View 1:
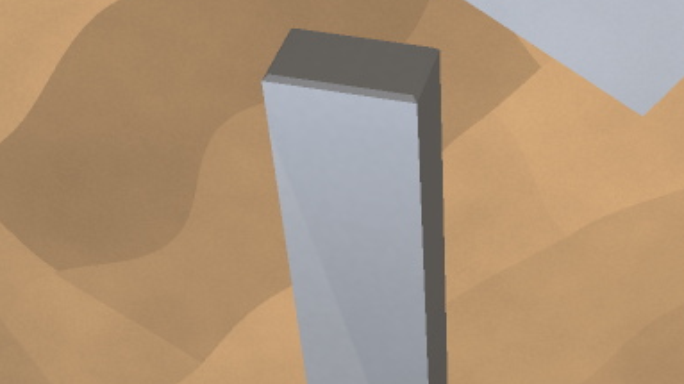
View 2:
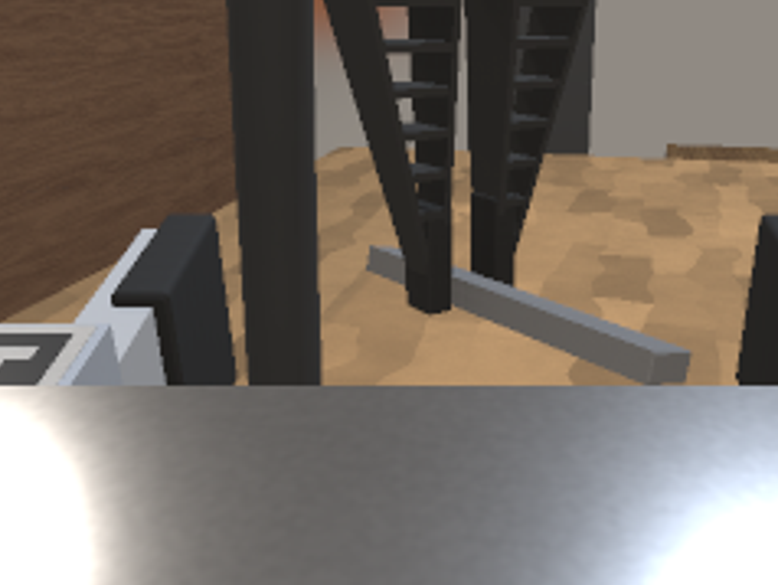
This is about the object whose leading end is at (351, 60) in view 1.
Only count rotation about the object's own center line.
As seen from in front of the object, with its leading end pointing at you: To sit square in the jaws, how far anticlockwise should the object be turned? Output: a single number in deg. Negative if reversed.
+13
